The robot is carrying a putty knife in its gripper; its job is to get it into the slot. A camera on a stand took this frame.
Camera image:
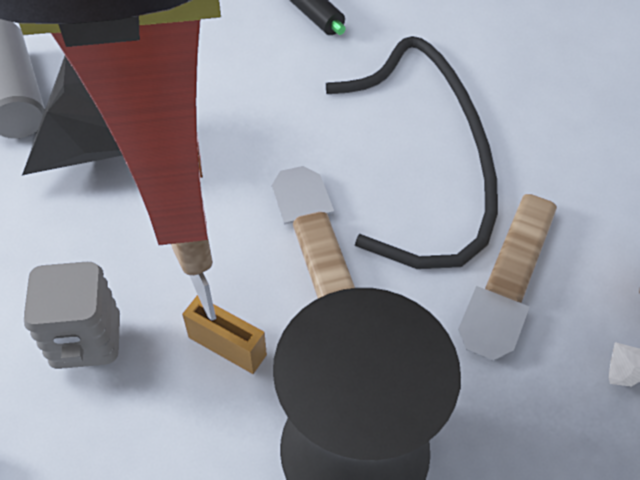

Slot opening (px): [222, 322]

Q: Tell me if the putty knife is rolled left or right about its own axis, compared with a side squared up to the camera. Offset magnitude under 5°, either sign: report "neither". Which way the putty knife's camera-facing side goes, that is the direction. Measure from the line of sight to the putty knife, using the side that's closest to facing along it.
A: Right
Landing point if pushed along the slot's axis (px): [211, 339]

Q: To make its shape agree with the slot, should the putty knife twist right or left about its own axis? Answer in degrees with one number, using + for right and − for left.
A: 33
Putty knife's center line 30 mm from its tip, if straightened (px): [193, 259]
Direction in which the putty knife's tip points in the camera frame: [-0.01, 0.57, 0.82]
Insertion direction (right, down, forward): [-0.01, 0.57, 0.82]

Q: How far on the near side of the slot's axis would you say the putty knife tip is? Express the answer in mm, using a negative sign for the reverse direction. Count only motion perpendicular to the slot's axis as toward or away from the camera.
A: 6

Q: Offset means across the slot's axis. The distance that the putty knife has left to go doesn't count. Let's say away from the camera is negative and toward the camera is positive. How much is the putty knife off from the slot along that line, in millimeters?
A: +6 mm
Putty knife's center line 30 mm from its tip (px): [193, 259]

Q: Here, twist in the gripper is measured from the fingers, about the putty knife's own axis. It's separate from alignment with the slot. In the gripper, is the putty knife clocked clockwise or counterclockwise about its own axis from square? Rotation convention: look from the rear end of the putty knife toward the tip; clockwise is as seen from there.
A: Counterclockwise
